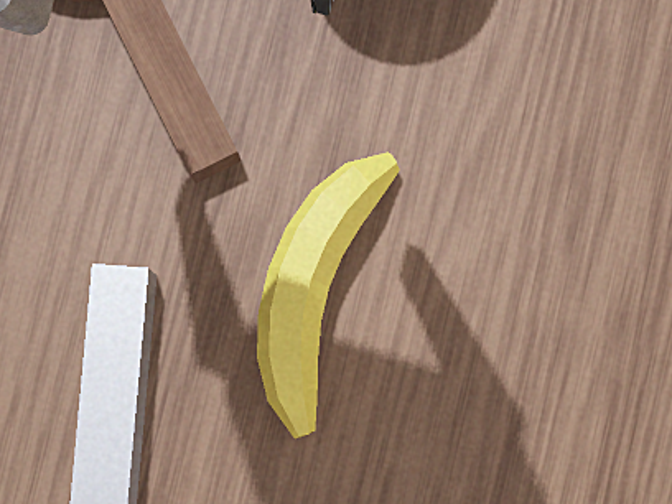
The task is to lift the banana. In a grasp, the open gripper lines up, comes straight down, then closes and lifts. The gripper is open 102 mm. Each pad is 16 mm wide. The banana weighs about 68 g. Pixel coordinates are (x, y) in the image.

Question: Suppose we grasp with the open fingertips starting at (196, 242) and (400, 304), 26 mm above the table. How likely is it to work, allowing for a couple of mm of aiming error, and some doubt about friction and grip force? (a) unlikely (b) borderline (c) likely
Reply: b
